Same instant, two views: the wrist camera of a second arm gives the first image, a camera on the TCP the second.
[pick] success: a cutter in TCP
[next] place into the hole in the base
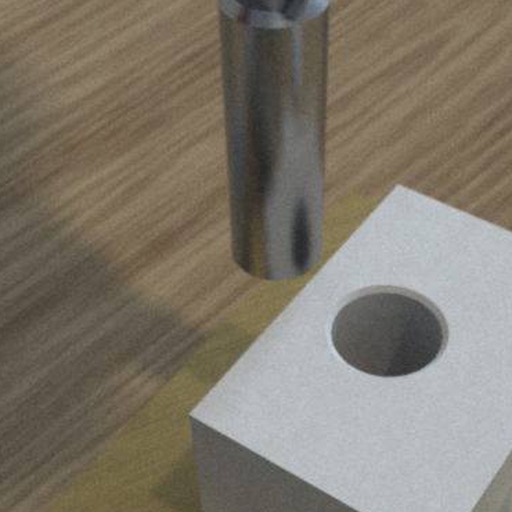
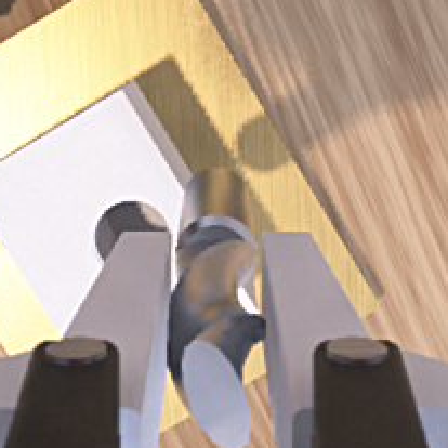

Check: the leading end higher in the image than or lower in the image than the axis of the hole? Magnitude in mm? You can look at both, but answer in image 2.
8 mm higher

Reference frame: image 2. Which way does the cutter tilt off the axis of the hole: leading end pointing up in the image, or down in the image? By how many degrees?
0.9° up

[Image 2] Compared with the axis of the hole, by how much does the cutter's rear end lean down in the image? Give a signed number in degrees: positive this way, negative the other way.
0.9

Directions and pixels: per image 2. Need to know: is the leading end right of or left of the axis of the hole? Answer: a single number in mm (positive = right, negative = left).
16

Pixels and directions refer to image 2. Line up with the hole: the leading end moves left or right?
Left
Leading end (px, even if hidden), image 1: (276, 254)
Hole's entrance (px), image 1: (386, 329)
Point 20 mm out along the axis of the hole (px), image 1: (396, 216)
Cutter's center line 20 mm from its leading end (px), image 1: (275, 135)
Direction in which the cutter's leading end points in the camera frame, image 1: [0.02, 0.66, 0.75]
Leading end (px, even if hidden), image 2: (216, 198)
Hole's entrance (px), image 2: (131, 238)
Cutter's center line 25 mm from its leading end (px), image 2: (216, 231)
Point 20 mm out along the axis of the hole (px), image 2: (121, 266)
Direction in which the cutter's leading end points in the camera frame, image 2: [0.00, -0.15, 0.99]
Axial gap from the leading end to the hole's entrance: 3 mm
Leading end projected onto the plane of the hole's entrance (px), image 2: (216, 195)
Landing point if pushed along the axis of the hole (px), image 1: (277, 269)

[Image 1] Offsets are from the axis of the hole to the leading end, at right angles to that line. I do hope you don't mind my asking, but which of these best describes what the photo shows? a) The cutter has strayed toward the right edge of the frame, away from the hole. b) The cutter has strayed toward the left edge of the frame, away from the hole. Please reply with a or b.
b

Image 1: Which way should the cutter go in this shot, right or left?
It should go right.
